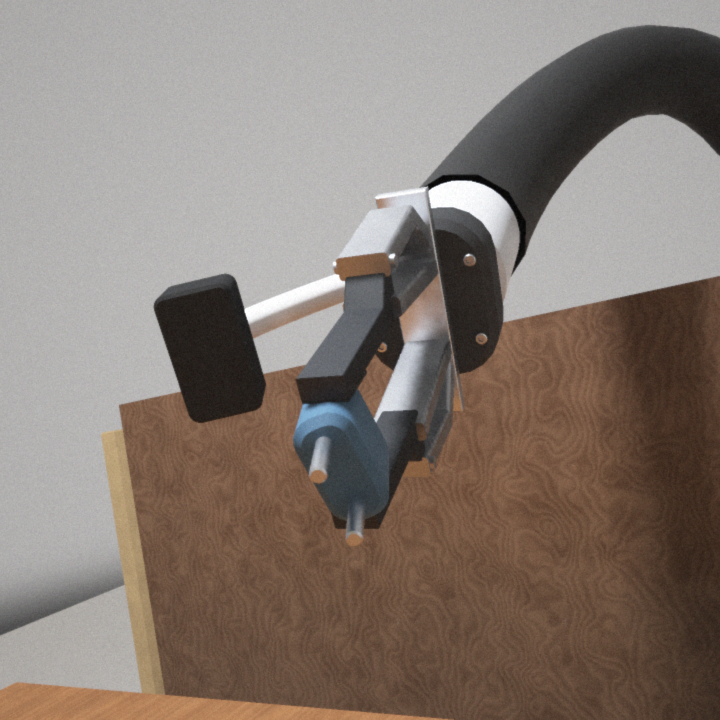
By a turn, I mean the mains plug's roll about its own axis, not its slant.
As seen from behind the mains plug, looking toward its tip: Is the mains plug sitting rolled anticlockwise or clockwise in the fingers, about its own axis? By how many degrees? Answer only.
Clockwise, 15°
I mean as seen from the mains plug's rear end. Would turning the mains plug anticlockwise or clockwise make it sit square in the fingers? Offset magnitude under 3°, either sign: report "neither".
Anticlockwise
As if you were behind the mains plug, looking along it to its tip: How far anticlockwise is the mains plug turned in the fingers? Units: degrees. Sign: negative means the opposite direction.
-15
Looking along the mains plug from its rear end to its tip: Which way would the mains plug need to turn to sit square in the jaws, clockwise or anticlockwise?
Anticlockwise
